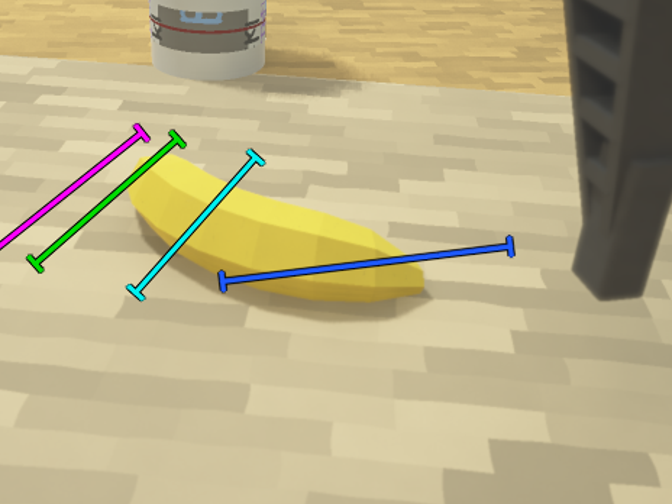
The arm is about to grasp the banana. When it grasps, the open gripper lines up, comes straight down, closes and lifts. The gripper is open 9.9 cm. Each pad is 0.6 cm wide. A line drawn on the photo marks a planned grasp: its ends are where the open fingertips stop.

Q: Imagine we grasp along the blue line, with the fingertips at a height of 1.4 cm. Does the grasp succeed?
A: No
